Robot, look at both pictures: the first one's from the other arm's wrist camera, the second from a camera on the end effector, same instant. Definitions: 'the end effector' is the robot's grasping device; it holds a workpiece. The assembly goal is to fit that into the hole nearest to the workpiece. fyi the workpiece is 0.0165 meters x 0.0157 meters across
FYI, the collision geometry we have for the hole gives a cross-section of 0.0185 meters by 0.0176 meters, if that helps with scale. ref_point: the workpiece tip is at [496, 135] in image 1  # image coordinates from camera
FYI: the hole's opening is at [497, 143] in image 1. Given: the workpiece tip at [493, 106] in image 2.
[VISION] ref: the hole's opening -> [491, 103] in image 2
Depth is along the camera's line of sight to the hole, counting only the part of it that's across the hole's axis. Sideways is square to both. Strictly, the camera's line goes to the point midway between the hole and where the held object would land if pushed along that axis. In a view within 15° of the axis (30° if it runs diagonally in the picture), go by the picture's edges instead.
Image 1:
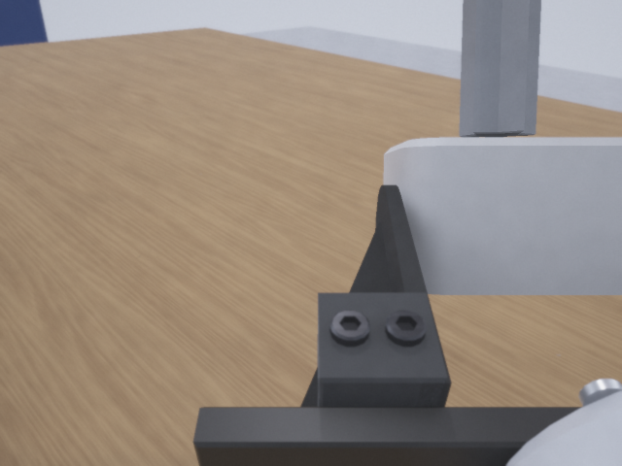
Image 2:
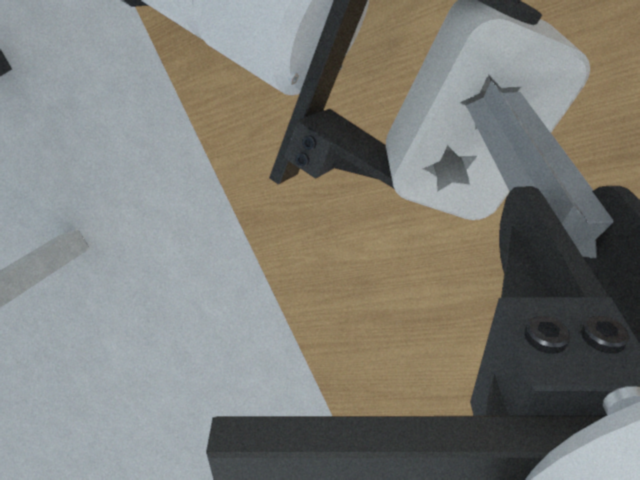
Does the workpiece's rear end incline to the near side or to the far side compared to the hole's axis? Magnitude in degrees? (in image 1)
0°
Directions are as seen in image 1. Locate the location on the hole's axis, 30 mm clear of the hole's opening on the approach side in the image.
[502, 3]
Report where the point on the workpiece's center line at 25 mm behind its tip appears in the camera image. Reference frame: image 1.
[501, 19]
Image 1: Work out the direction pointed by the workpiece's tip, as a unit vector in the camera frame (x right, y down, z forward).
[0.00, 1.00, 0.10]
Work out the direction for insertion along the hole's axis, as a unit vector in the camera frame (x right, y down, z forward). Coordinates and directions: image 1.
[0.00, 1.00, 0.10]
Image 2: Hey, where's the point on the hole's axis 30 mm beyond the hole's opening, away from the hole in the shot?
[519, 150]
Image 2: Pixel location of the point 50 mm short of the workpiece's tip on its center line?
[547, 195]
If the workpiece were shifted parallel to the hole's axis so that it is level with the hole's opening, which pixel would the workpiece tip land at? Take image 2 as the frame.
[491, 104]
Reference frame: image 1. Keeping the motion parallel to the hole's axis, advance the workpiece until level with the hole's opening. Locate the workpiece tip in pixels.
[496, 143]
